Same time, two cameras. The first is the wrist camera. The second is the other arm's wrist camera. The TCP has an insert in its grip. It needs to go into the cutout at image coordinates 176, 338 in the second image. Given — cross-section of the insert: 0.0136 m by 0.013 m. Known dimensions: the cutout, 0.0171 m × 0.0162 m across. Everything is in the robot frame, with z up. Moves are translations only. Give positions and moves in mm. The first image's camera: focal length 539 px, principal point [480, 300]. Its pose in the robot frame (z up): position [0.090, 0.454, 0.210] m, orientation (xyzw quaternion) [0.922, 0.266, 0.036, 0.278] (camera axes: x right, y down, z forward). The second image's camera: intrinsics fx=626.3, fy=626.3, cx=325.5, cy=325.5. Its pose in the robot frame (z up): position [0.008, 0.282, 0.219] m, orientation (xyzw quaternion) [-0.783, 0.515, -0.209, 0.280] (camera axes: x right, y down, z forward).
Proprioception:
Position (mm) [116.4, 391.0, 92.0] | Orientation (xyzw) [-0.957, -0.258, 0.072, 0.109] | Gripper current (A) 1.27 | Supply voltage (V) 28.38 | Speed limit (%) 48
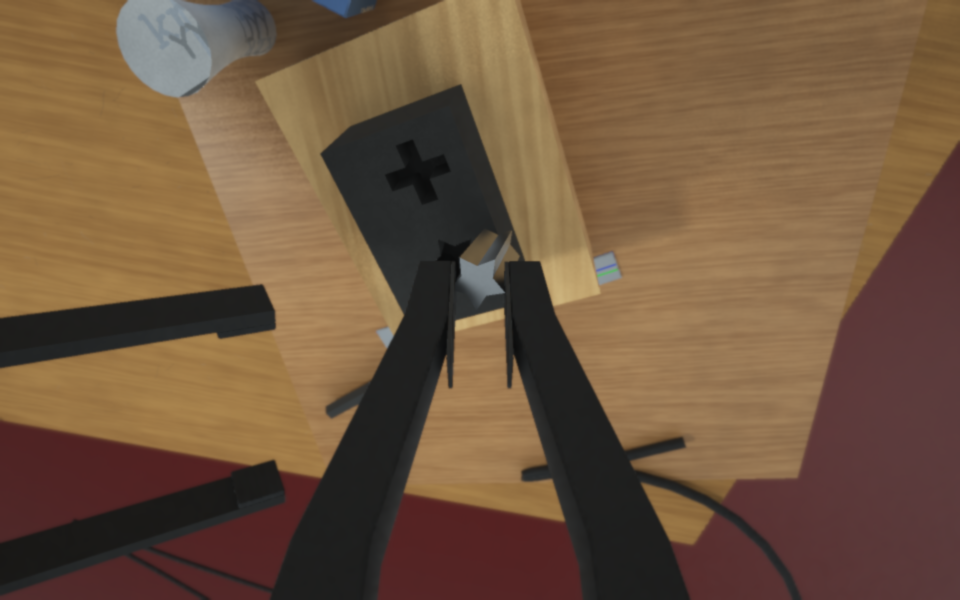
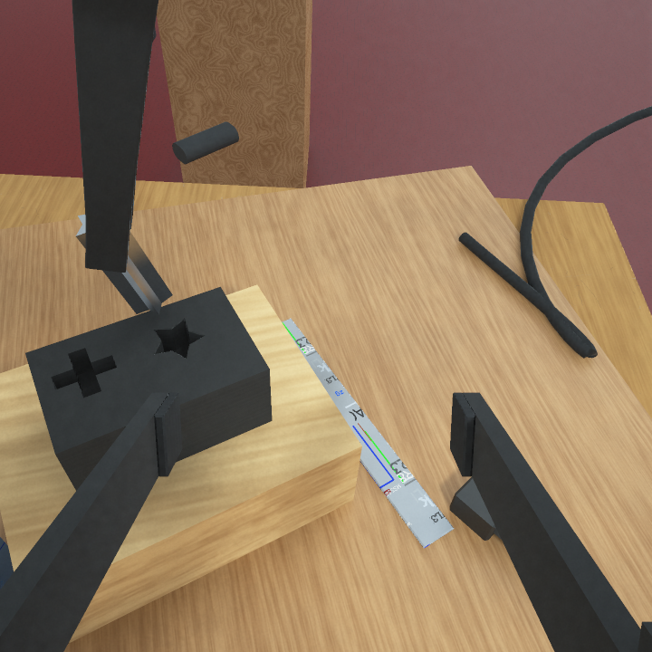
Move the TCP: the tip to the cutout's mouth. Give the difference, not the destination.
[-8.1, -13.5, -4.9]
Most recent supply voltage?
28.38 V
